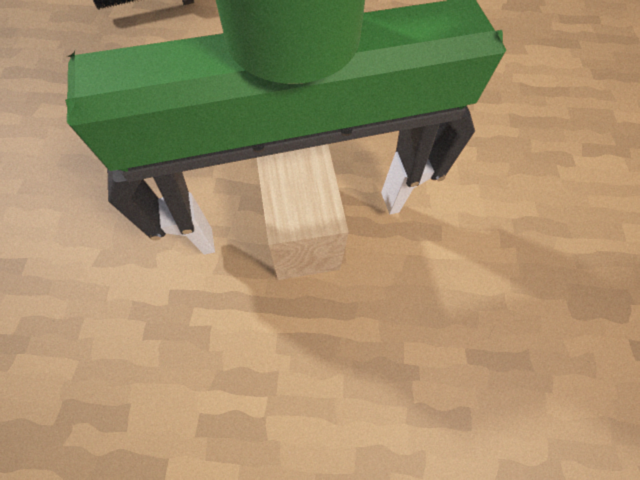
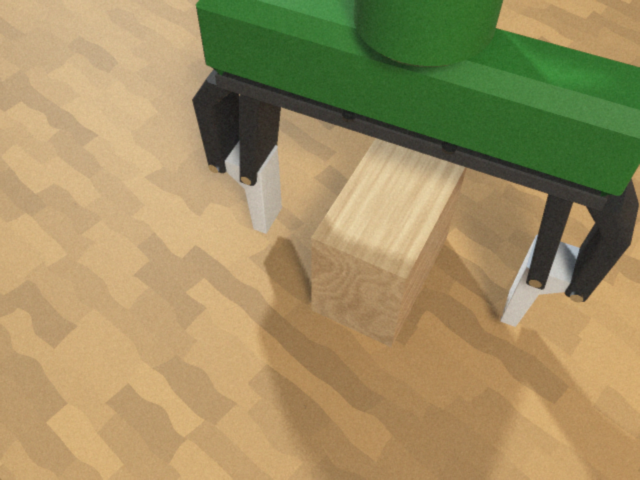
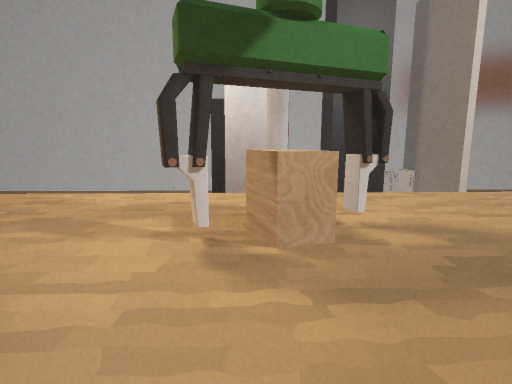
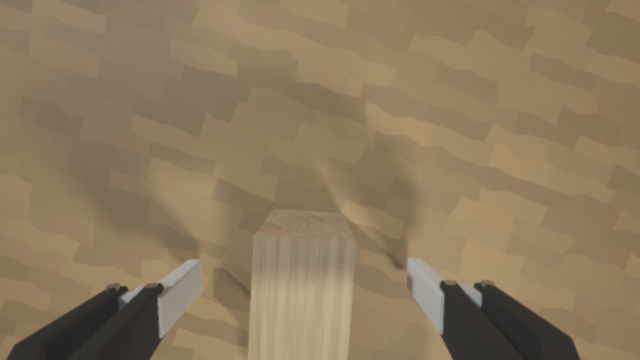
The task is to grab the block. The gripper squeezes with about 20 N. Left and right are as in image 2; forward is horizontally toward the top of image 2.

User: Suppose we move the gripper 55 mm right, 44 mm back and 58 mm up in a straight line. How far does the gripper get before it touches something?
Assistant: About 45 mm
